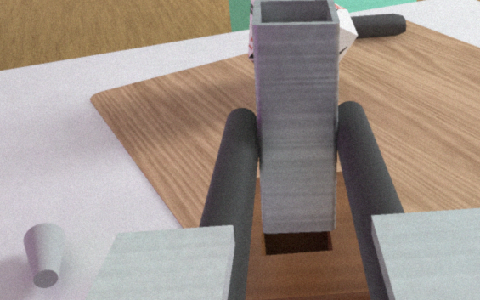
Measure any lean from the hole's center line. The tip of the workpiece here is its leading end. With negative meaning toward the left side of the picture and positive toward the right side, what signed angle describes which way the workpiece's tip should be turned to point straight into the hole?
+2°
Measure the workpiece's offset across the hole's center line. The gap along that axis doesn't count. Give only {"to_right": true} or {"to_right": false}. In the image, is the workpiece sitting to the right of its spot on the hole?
{"to_right": true}
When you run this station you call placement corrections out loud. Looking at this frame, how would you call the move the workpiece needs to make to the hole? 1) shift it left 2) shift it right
1
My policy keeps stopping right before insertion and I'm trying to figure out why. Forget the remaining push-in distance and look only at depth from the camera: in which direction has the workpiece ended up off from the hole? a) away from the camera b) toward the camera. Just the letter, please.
b
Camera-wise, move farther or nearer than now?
Farther
